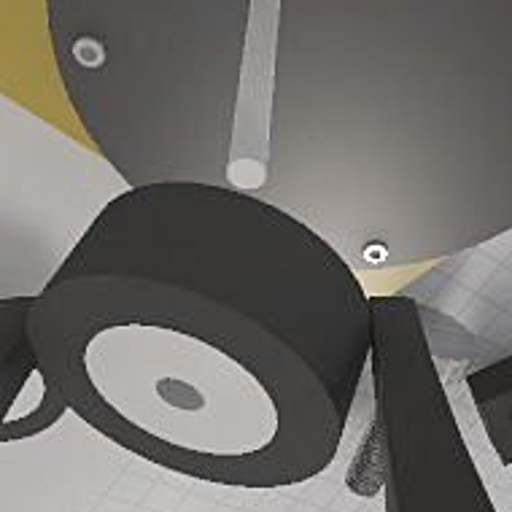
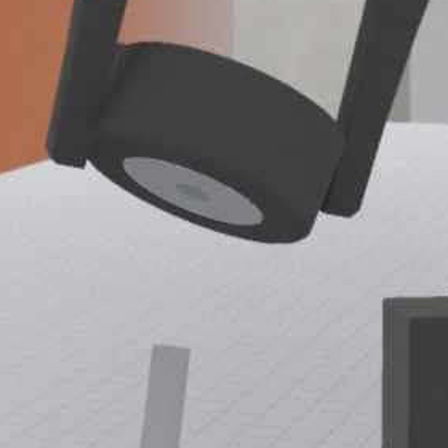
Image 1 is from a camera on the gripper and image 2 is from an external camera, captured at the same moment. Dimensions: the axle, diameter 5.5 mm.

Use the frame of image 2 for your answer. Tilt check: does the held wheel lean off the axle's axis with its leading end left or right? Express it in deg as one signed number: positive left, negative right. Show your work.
Leading end at x=192, y=192
10 mm back along its center line: x=217, y=131
If it were straight, that would be at x=200, y=125
The difference has a component of 17.6 px right
At about 6.79 px/mm, that's 17.6 / 6.79 = 2.6 mm
Its back end leans asin(2.6 / 10) = 15° that way, so its leading end points left
=> 15
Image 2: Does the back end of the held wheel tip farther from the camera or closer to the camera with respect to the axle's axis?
farther
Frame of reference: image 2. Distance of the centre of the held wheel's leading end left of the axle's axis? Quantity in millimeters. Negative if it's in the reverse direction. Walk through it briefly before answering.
Leading end at x=192, y=192, axle at x=171, y=347
Gap along the axis ≈ 22.9 mm
Pushed straight on, it lands at x=173, y=347
Its miss has a component of 1.7 px right
Scale that way ≈ 6.96 px/mm
Offset = 1.7 / 6.96 = 0.2 mm
=> -0.2
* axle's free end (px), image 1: x=246, y=174
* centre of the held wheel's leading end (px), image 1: x=229, y=296
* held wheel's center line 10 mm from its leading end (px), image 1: x=197, y=358
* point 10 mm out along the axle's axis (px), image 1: x=241, y=221
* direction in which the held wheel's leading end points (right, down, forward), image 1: [0.28, -0.69, 0.67]
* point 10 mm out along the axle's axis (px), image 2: x=179, y=278
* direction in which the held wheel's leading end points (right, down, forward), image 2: [-0.39, 0.88, -0.26]
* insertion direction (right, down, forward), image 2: [-0.13, 0.97, -0.18]
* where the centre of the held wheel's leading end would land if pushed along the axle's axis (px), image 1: x=243, y=178
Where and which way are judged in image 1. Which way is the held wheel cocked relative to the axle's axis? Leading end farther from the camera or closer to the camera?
closer
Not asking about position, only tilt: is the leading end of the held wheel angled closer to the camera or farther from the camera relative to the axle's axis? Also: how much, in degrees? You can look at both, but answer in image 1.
3° closer
